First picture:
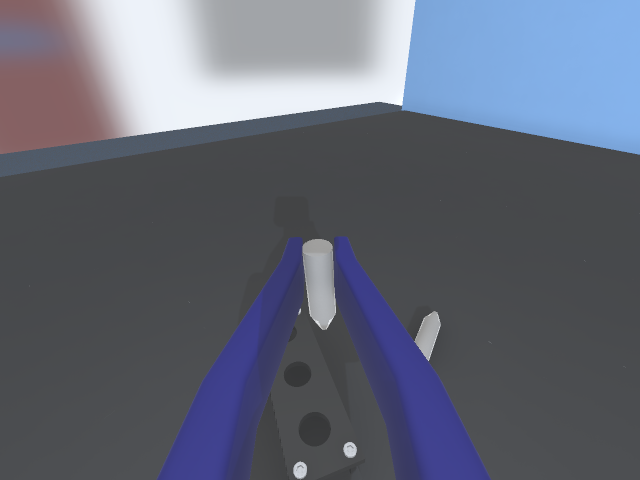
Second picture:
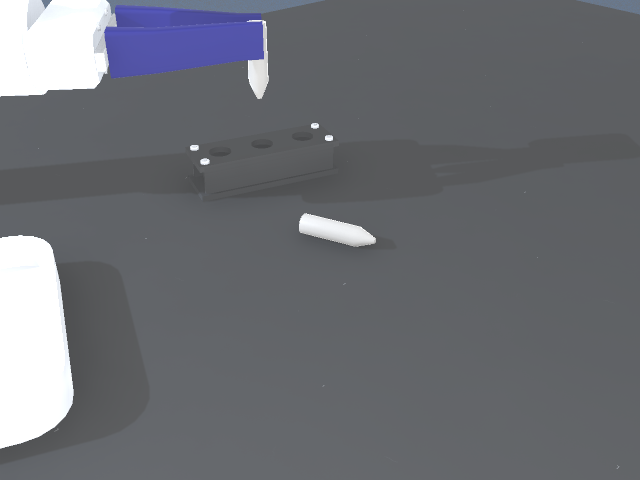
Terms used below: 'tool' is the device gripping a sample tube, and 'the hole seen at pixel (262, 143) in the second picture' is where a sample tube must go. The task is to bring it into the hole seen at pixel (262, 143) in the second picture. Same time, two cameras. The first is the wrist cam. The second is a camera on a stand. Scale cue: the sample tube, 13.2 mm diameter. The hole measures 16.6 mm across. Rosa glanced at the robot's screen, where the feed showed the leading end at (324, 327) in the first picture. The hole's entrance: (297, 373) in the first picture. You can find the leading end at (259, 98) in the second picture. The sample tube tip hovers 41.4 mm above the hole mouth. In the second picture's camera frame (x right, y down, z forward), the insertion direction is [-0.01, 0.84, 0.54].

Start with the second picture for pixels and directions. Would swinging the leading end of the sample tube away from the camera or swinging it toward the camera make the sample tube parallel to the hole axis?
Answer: Away
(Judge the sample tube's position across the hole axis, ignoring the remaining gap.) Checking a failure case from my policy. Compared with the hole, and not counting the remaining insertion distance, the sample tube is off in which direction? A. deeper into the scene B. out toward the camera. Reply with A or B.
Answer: B
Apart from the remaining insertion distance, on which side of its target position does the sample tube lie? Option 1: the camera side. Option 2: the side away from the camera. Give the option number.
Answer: 1
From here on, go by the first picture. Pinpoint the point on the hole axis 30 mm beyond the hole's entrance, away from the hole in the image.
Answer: (294, 340)
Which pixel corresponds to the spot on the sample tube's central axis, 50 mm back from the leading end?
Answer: (317, 248)
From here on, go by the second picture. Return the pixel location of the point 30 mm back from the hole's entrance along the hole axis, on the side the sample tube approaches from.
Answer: (260, 105)
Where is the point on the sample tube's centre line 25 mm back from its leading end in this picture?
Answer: (257, 61)
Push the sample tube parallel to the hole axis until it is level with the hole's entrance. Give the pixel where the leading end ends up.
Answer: (261, 153)
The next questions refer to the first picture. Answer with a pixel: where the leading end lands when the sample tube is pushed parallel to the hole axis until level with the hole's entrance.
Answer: (324, 374)
